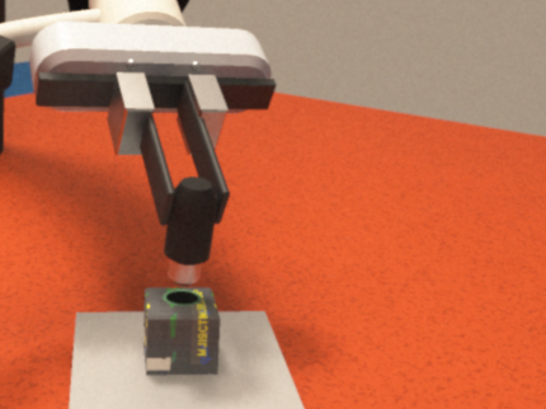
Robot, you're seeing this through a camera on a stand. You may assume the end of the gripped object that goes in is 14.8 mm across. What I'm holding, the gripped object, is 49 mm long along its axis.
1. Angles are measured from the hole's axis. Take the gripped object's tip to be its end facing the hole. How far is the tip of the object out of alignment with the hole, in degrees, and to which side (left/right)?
5 degrees, left
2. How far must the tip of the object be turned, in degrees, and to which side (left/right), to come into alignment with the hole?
5 degrees, right
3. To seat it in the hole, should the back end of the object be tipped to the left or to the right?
left
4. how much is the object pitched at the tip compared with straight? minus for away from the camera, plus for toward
-8°
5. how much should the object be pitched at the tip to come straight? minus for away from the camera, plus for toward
+8°
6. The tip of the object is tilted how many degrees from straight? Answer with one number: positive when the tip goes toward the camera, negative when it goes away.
-8°
